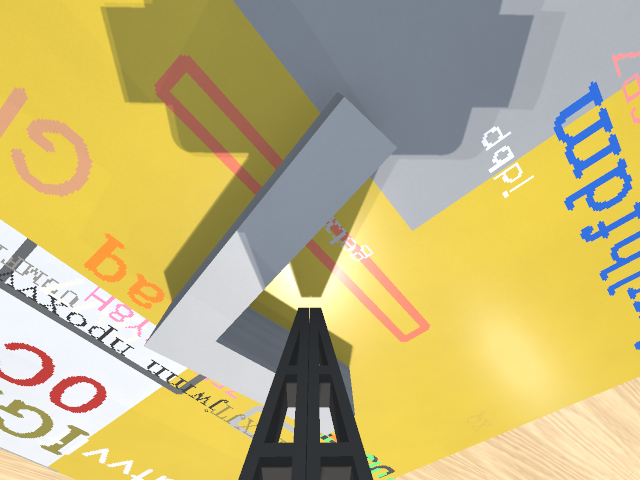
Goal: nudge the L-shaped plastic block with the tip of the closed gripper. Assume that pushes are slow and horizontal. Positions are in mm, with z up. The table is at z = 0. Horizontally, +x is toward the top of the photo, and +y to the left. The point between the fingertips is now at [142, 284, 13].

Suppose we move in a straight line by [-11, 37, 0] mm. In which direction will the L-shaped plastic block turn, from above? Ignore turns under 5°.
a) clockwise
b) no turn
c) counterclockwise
a

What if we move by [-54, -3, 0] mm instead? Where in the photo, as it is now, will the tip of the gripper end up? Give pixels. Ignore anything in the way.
[317, 412]

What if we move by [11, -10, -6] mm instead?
[337, 288]

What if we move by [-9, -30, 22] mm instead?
[403, 390]

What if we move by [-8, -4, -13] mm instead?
[319, 315]

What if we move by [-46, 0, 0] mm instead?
[311, 401]
